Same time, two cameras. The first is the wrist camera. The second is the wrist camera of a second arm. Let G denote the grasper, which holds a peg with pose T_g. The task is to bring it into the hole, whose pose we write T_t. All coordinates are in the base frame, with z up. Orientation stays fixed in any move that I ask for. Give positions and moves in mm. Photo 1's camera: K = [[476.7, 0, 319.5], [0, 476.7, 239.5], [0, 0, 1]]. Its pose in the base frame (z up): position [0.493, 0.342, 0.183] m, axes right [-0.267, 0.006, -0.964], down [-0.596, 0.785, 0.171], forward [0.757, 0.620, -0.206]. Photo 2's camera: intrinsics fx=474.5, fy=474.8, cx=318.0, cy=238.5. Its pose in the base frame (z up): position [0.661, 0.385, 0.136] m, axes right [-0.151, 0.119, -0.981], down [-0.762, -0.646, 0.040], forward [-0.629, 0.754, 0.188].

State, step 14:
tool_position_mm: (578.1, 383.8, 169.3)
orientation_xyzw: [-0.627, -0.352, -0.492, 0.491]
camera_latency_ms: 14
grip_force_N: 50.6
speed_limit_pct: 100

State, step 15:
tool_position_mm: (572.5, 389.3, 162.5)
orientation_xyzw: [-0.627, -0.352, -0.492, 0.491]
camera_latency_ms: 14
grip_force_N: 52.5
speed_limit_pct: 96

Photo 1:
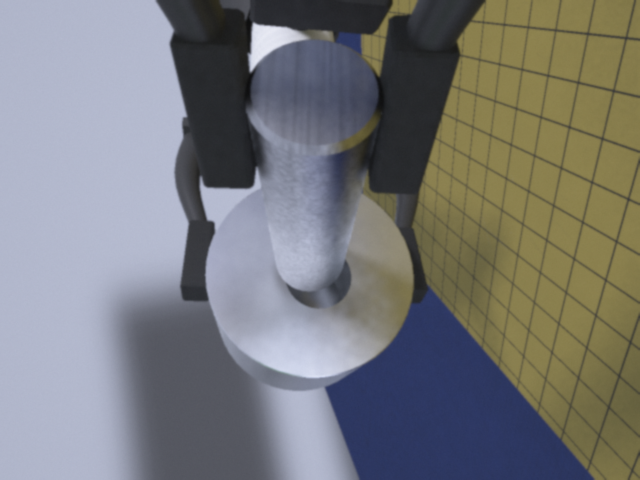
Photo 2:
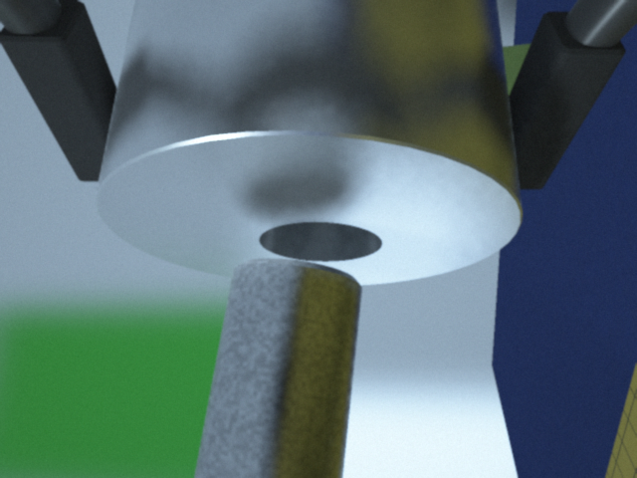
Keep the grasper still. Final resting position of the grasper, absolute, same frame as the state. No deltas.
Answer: (572.5, 389.3, 162.5)
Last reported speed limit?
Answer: 96%
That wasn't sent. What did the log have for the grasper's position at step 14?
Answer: (578.1, 383.8, 169.3)
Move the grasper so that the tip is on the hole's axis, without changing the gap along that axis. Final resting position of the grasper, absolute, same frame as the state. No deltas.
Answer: (568.9, 391.4, 159.7)
